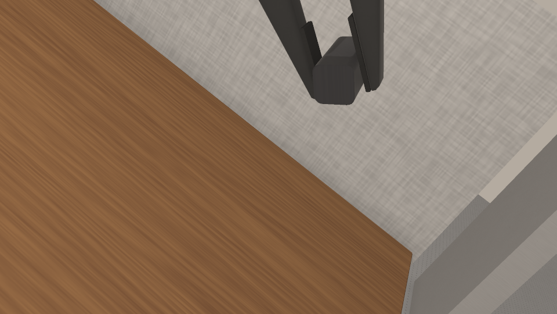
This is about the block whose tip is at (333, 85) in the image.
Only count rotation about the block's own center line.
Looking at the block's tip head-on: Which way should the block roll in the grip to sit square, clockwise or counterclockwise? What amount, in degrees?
Counterclockwise, 13°
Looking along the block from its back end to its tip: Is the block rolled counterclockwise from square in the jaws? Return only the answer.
Yes
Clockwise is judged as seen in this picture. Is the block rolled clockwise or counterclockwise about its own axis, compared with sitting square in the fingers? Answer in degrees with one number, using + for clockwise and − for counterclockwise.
13
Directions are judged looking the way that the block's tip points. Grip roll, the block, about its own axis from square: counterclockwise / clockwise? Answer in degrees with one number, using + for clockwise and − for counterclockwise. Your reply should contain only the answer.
-13
